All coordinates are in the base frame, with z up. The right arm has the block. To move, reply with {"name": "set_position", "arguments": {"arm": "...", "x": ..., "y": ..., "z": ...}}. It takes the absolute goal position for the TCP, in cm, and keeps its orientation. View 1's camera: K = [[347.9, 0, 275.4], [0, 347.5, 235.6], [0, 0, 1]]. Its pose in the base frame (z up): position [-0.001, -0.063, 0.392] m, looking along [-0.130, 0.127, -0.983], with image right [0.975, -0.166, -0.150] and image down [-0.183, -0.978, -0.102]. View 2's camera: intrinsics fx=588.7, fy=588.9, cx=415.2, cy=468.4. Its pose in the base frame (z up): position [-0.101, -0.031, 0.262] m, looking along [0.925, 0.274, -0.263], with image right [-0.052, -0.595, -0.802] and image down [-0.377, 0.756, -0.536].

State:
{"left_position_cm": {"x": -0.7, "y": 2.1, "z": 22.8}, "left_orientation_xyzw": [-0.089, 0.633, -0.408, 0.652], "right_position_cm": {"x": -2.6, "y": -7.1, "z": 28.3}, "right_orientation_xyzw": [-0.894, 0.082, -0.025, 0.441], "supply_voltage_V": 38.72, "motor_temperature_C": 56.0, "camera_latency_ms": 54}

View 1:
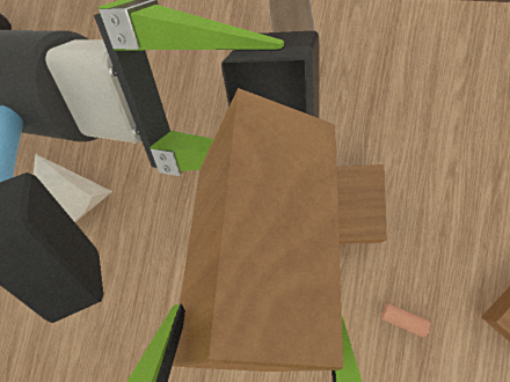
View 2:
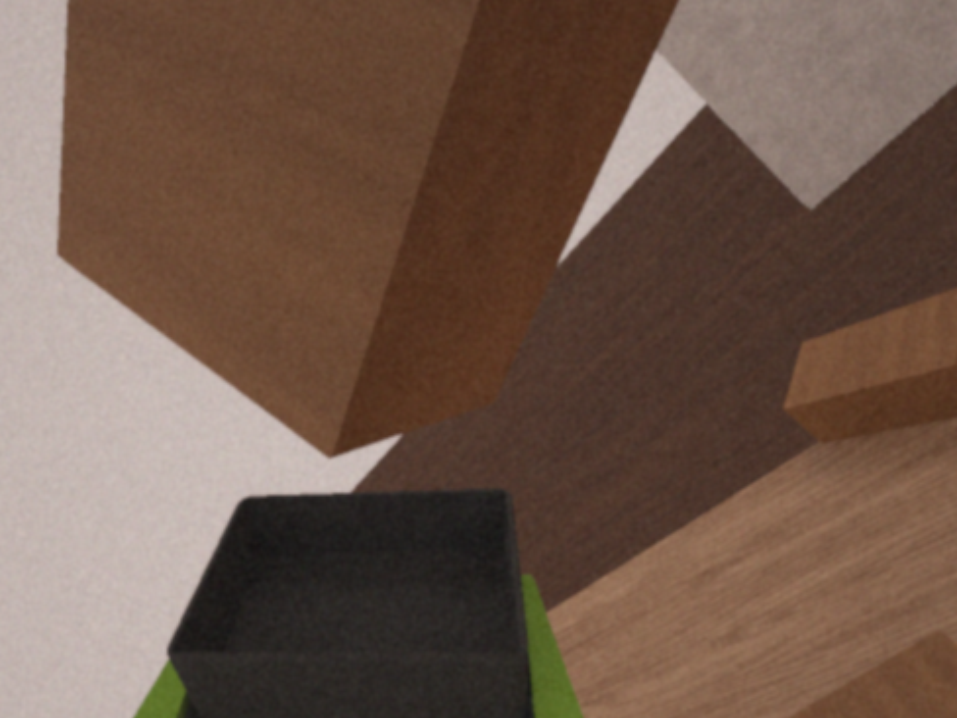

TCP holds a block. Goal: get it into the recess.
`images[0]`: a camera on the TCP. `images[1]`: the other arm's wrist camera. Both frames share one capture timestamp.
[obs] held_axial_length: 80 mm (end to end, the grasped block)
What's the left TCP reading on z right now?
22.8

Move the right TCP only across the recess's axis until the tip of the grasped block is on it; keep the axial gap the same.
{"name": "set_position", "arguments": {"arm": "right", "x": -3.2, "y": -7.3, "z": 27.9}}
